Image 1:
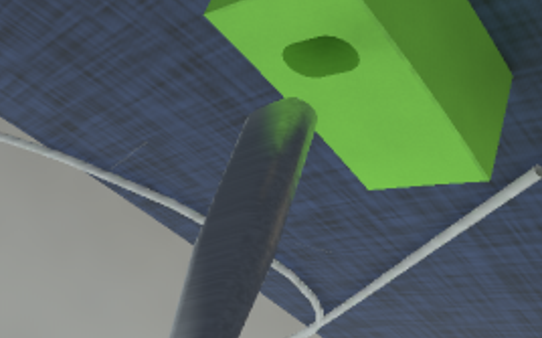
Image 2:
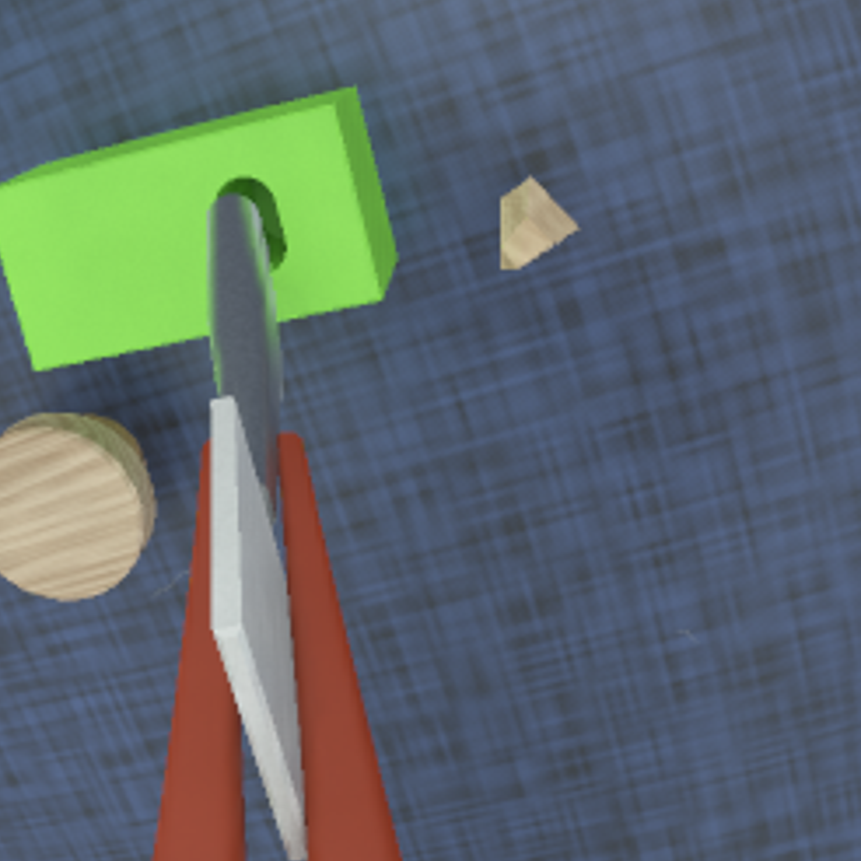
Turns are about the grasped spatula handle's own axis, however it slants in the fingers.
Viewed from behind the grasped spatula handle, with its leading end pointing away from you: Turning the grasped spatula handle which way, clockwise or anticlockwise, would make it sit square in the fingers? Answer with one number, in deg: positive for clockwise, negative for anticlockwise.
11
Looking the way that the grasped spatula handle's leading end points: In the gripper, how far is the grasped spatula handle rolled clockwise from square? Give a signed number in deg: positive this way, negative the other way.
-11
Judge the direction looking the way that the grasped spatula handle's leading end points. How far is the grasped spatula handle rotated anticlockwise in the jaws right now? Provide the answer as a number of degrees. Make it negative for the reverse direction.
11
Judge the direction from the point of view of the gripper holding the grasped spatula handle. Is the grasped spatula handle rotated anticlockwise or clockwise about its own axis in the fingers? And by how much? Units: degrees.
11° anticlockwise
